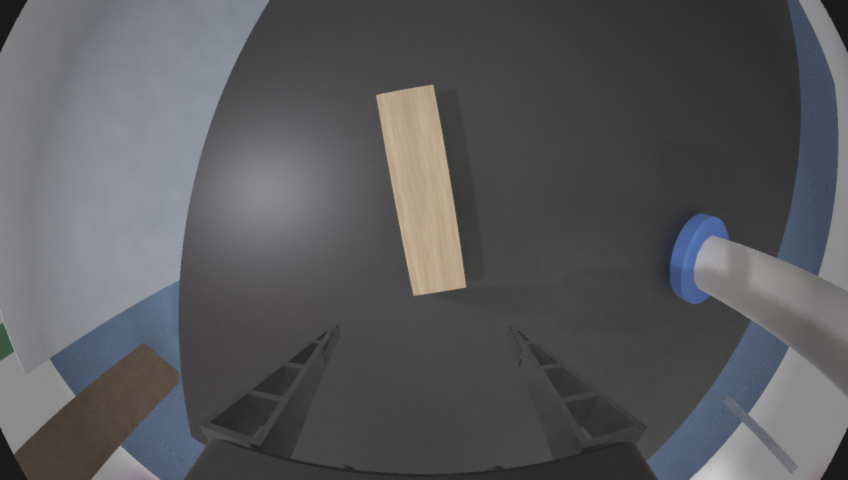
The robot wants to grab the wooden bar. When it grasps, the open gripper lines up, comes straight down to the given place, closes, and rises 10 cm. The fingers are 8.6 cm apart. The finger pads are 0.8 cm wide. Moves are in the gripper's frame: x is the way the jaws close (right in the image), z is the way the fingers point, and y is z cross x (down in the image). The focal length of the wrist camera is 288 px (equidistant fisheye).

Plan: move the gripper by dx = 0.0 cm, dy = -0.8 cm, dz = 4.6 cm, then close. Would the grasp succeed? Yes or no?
No
